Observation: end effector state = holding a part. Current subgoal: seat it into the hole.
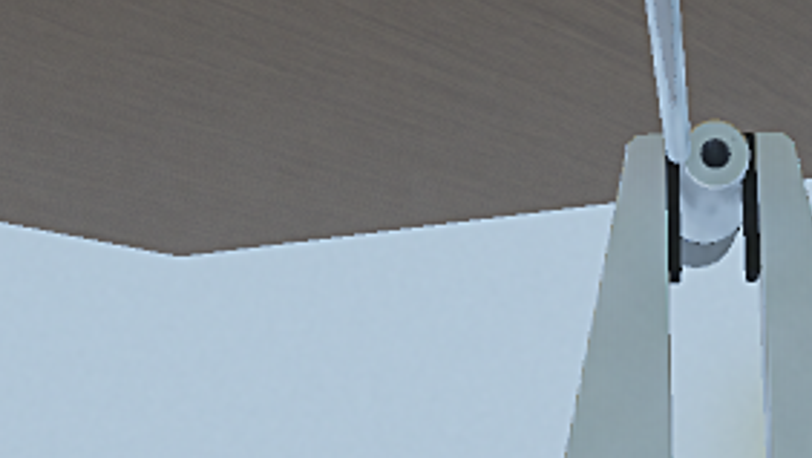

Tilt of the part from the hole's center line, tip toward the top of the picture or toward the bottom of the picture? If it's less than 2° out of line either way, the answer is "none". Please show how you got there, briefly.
Tip at [678, 150]
50 mm back along its center line: [669, 65]
If it were straight, that would be at [686, 92]
The difference has a component of 27.4 px toward the top of the picture
At about 7.4 px/mm, that's 27.4 / 7.4 = 3.7 mm
Its tail end leans asin(3.7 / 50) = 4° that way, so its tip points toward the bottom of the picture
=> down
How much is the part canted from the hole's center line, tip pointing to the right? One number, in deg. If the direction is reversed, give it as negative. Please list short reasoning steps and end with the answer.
Tip at [678, 150]
50 mm back along its center line: [669, 65]
If it were straight, that would be at [686, 92]
The difference has a component of 16.7 px to the left
At about 7.48 px/mm, that's 16.7 / 7.48 = 2.2 mm
Its tail end leans asin(2.2 / 50) = 3° that way, so its tip points to the right
=> 3
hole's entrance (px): [715, 153]
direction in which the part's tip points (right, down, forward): [0.05, 0.39, 0.92]
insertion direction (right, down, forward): [0.00, 0.32, 0.95]
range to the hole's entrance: 28.1 cm
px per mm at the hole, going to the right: 6.2
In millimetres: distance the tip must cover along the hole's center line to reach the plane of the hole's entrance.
Hard to tell from nearly end-on: roughly 0 to 16 mm. A side view would settle it.
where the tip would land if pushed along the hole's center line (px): [678, 152]
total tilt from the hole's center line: 5°
